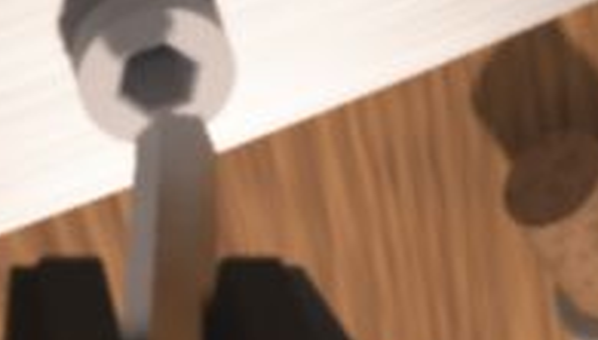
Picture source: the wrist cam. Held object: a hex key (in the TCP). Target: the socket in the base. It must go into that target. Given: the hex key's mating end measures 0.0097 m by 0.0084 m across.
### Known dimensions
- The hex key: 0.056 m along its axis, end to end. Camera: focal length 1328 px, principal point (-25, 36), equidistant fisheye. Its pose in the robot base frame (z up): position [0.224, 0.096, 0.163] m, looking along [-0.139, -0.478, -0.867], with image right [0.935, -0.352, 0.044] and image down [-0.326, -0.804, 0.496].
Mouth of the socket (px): (158, 79)
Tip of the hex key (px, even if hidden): (175, 139)
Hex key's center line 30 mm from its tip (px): (170, 315)
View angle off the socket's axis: 33 deg
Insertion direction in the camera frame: [-0.04, -0.50, 0.87]
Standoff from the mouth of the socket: 10.6 mm
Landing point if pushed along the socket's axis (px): (161, 91)

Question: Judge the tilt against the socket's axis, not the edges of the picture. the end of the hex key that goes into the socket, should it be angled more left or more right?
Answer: left

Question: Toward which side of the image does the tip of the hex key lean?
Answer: Right

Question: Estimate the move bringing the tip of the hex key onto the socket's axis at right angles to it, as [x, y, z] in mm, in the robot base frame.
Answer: [0.1, 1.8, 0.0]

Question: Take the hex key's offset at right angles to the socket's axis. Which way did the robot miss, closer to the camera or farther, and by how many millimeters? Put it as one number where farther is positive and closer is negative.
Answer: +1.8 mm

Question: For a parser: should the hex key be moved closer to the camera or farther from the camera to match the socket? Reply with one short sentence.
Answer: It should be moved closer to the camera.

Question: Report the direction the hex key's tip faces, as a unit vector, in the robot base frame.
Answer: [0.18, -0.02, -0.98]
